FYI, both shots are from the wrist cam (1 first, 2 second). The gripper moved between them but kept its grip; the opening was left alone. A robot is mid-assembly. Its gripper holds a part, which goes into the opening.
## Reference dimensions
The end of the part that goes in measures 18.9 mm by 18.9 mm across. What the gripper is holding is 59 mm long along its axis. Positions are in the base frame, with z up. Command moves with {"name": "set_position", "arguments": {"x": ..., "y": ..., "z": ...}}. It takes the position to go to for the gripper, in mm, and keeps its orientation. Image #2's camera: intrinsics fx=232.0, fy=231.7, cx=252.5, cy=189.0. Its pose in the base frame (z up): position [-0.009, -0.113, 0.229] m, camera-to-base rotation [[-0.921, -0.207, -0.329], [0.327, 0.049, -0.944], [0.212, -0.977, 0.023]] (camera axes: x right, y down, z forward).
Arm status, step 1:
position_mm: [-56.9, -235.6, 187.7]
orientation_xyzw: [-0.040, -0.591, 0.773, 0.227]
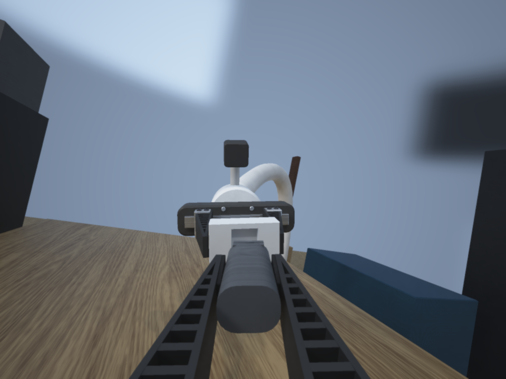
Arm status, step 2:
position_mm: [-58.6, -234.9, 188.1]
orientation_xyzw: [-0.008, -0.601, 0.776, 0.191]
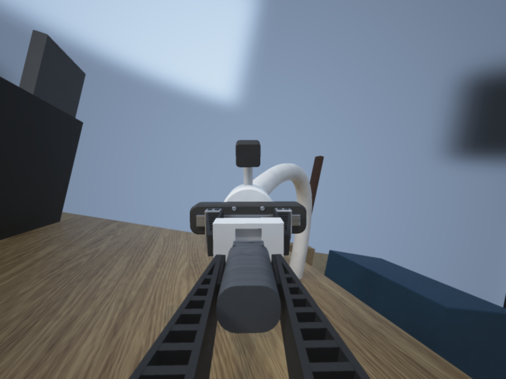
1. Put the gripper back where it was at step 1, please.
{"name": "set_position", "arguments": {"x": -56.9, "y": -235.6, "z": 187.7}}
